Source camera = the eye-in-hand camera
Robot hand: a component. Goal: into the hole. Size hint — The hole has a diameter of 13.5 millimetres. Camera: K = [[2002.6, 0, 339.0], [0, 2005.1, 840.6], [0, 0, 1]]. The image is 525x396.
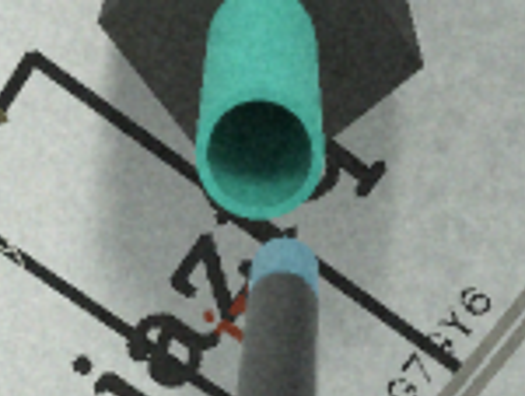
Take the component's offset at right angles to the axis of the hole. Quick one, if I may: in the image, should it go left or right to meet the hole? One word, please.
left

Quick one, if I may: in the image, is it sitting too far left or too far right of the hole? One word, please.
right

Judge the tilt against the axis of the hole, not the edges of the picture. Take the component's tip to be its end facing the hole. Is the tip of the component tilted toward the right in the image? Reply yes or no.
yes

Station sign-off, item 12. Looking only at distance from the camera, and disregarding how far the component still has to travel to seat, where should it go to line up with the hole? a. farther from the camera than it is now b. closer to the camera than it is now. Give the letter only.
a

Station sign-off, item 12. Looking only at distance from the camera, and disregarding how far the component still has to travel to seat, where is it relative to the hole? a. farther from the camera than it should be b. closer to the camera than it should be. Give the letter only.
b
